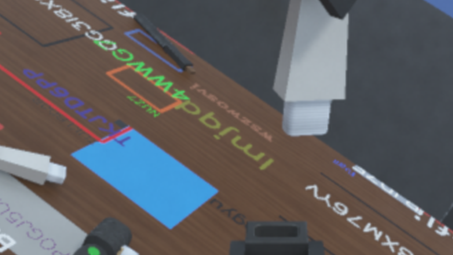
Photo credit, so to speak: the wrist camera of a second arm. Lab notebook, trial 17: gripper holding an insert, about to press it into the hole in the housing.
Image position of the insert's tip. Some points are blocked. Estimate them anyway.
(304, 130)
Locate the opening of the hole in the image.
(276, 230)
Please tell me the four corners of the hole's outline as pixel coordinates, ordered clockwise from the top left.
(254, 224), (298, 224), (299, 236), (254, 236)
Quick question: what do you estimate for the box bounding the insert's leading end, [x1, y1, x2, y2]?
[281, 125, 327, 136]
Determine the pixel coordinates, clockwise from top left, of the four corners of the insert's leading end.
(281, 127), (319, 125), (327, 133), (288, 136)
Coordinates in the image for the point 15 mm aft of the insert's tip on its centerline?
(312, 60)
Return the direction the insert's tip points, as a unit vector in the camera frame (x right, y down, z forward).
[-0.10, 0.94, 0.33]
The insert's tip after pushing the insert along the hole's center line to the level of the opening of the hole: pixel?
(302, 230)
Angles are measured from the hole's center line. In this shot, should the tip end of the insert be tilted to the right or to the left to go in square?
It should be tilted to the right.
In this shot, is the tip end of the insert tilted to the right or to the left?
It's tilted to the left.
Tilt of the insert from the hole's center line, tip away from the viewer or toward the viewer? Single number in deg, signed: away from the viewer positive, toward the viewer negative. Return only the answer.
-0.8
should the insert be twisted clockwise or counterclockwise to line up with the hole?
clockwise
